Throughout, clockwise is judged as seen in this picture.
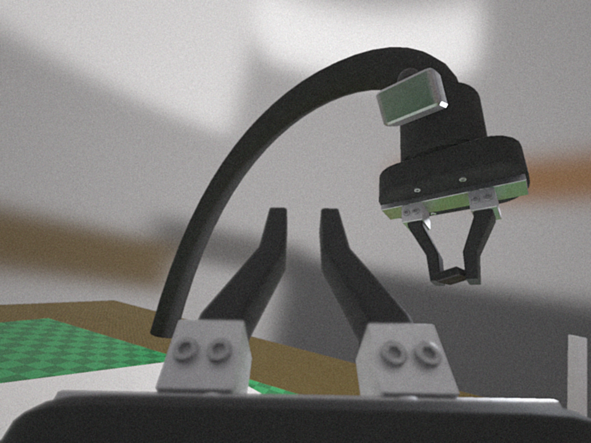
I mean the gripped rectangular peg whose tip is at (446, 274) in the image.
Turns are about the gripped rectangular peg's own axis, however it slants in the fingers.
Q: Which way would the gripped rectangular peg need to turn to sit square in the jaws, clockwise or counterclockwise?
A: Clockwise
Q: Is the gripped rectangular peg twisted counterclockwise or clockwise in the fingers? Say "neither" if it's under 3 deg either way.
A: Counterclockwise
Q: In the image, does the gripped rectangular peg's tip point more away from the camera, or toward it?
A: Toward
